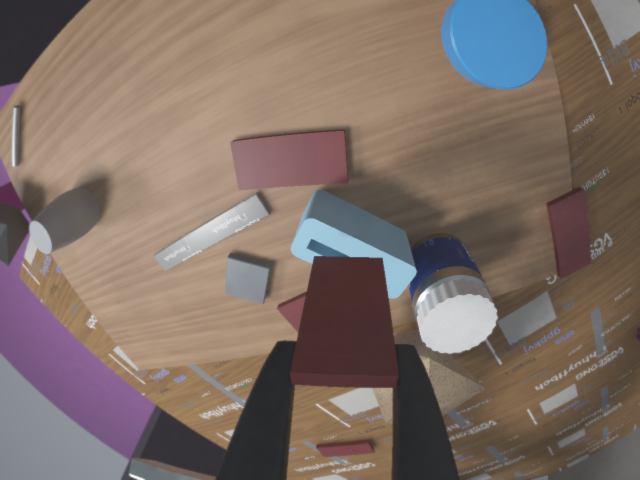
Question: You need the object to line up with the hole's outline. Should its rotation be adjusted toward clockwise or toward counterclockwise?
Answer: It should be adjusted toward clockwise.
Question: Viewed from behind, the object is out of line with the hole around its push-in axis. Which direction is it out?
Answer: Counterclockwise
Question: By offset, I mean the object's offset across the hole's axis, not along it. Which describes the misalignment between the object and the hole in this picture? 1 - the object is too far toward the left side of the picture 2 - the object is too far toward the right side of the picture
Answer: 2
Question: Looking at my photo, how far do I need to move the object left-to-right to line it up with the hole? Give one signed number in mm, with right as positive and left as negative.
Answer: -6 mm
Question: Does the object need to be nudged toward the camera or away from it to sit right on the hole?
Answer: Away from it
